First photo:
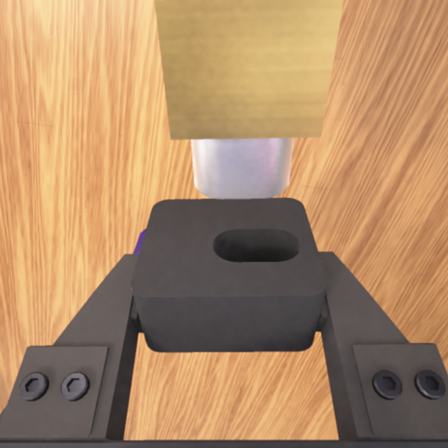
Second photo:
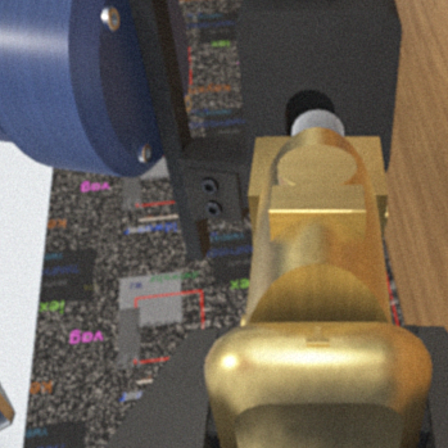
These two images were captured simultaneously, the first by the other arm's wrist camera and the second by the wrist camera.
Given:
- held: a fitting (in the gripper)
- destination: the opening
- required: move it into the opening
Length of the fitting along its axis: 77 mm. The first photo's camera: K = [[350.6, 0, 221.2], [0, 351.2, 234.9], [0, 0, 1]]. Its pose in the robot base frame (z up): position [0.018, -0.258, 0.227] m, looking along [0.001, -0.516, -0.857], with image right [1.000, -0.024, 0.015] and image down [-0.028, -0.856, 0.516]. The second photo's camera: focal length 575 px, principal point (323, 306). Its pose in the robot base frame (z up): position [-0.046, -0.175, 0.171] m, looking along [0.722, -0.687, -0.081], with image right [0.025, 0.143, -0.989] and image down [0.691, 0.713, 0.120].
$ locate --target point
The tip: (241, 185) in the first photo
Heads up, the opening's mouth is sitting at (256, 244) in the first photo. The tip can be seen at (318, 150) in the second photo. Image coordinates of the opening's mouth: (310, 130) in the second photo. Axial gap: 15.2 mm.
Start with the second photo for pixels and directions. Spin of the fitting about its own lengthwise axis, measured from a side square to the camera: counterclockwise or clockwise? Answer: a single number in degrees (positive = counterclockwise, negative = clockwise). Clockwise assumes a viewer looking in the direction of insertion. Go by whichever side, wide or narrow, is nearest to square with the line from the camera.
0.2
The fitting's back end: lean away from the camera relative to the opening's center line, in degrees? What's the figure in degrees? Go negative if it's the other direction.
0.0
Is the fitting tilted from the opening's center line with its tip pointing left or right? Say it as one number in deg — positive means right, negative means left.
-0.2
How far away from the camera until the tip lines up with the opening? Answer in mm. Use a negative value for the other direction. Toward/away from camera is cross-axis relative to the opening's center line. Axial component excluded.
3.7
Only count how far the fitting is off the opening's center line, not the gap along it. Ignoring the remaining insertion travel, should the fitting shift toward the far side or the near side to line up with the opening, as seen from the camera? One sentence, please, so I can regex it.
It should shift toward the far side.
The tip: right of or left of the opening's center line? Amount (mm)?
Right, 1.8 mm
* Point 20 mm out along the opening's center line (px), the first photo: (260, 168)
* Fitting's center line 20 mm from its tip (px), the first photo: (243, 87)
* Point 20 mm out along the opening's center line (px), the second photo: (309, 176)
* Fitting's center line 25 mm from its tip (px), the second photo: (318, 219)
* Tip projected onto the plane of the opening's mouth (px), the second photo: (318, 116)
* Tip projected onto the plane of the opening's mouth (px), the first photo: (240, 239)
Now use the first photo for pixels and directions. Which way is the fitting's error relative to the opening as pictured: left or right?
Left
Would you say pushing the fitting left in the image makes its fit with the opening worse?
Yes
